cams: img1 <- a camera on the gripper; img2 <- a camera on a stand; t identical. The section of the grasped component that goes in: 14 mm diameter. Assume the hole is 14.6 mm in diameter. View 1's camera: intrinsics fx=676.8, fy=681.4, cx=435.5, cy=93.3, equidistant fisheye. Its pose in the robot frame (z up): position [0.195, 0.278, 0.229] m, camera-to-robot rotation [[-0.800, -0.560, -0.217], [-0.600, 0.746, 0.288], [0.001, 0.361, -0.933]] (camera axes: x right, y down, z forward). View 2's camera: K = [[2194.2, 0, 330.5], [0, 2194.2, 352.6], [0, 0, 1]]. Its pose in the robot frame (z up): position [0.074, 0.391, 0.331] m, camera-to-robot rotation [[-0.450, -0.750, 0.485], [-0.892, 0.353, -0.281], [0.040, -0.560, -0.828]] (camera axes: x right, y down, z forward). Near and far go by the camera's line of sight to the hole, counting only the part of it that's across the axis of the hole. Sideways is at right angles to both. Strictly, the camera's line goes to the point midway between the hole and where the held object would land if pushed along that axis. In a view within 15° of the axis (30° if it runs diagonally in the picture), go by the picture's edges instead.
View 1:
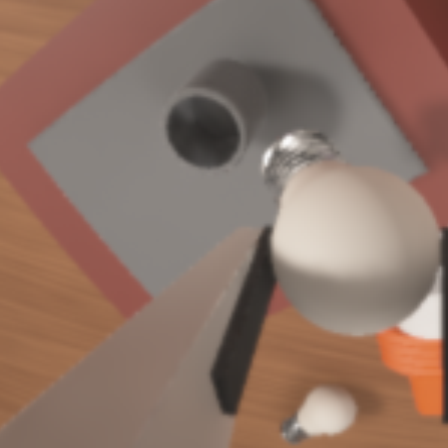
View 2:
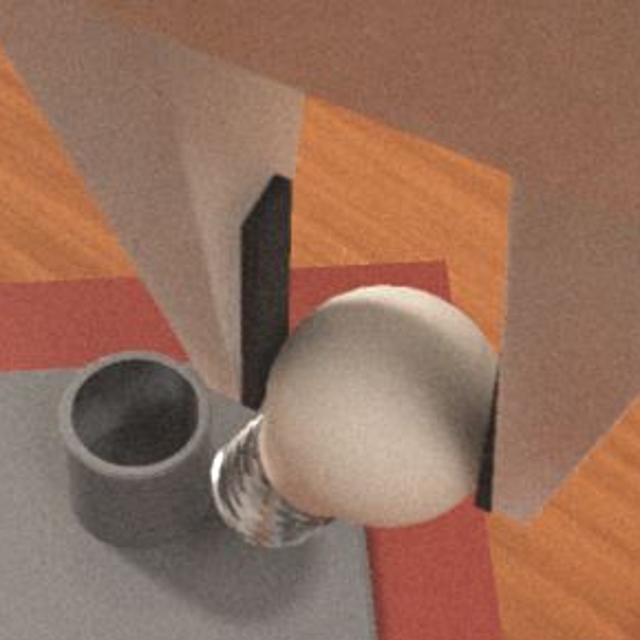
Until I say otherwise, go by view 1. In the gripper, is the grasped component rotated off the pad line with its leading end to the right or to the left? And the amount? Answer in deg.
26° left
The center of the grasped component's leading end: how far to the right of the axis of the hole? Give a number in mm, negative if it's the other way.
+18.0
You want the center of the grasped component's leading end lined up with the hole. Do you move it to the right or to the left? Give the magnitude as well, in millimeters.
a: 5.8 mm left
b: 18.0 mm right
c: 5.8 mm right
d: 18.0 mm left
d
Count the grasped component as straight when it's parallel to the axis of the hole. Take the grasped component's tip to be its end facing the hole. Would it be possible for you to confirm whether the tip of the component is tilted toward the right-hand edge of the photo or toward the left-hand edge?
It is tilted toward the left-hand edge.
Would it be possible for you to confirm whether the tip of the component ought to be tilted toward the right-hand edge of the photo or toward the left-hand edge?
It ought to be tilted toward the right-hand edge.
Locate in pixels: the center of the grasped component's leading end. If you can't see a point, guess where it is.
[299, 164]
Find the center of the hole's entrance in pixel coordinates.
[202, 133]
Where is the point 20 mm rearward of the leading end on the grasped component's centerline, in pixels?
[335, 219]
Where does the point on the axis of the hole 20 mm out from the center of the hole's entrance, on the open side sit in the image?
[164, 185]
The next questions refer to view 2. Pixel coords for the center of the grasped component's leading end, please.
[266, 489]
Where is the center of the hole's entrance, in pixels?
[135, 412]
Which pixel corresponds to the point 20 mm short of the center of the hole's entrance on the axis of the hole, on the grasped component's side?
[129, 310]
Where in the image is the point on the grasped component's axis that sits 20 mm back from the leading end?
[345, 434]
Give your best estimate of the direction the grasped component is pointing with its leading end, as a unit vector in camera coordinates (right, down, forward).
[-0.43, 0.33, 0.84]
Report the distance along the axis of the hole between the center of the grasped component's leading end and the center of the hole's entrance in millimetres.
3.7 mm
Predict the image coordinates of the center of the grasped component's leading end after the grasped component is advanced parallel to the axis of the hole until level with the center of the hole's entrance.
[265, 506]
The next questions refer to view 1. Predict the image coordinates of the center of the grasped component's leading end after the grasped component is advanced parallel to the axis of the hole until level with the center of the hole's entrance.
[303, 154]
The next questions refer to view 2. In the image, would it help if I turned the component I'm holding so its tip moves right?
Yes
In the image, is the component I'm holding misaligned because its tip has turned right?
No
